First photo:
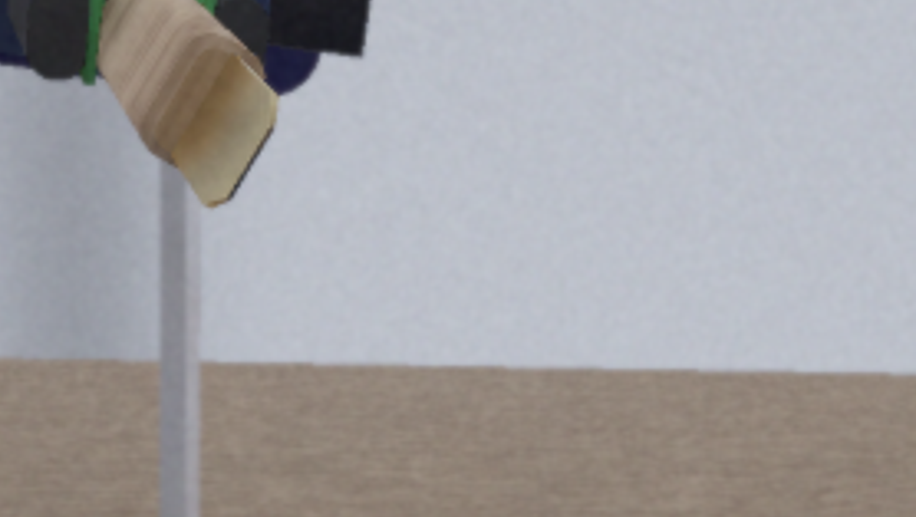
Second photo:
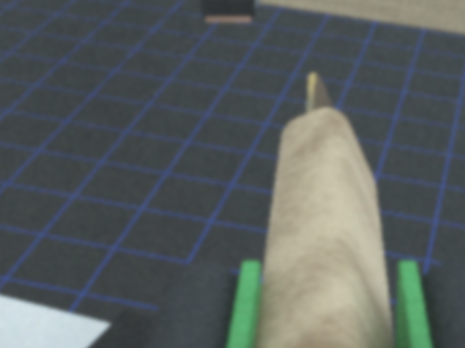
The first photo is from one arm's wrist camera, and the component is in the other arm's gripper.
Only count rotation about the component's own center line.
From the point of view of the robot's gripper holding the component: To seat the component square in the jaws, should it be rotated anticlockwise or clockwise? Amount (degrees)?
Clockwise, 23.7 degrees

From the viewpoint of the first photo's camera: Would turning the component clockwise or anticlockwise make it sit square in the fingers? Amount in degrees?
Anticlockwise, 23.7 degrees

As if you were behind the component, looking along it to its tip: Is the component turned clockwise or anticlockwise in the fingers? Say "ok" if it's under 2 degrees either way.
Anticlockwise

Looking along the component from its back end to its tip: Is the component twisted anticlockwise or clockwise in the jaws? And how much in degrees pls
Anticlockwise, 23.7 degrees
